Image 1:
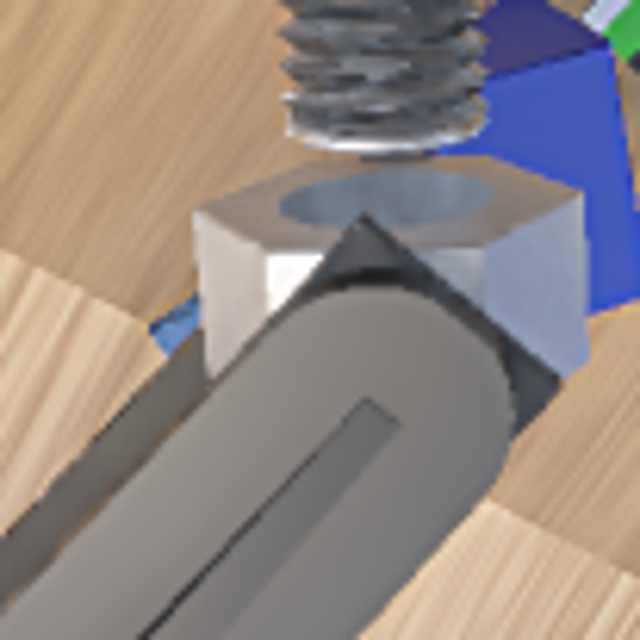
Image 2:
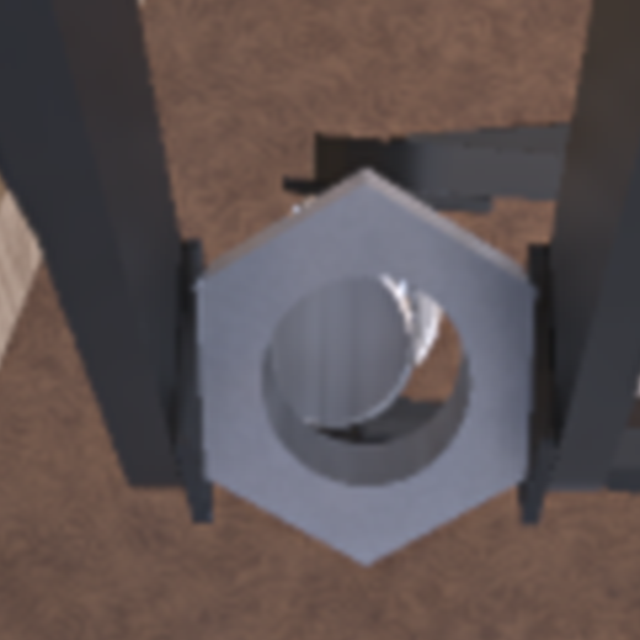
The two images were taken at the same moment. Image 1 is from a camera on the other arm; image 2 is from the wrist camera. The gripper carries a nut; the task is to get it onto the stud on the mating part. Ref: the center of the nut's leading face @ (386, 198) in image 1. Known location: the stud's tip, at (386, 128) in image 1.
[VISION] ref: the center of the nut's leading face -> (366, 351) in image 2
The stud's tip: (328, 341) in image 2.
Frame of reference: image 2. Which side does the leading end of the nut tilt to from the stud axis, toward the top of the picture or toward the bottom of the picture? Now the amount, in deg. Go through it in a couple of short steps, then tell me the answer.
Leading end at (366, 351)
10 mm back along its center line: (366, 375)
If it were straight, that would be at (361, 371)
The difference has a component of 4.0 px toward the bottom of the picture
At about 12.65 px/mm, that's 4.0 / 12.65 = 0.3 mm
Its back end leans asin(0.3 / 10) = 2° that way, so its leading end points toward the top of the picture
Answer: up, 2°
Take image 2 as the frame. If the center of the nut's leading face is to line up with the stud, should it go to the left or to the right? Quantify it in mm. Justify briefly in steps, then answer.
Leading end at (366, 351), stud at (328, 341)
Gap along the axis ≈ 4.5 mm
Pushed straight on, it lands at (368, 343)
Its miss has a component of 39.8 px to the right
Scale that way ≈ 11.25 px/mm
Offset = 39.8 / 11.25 = 3.5 mm
Answer: left, 3.5 mm
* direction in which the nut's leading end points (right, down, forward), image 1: [-0.06, -0.96, -0.27]
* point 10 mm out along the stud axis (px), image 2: (321, 360)
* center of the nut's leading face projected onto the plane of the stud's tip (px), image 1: (384, 140)
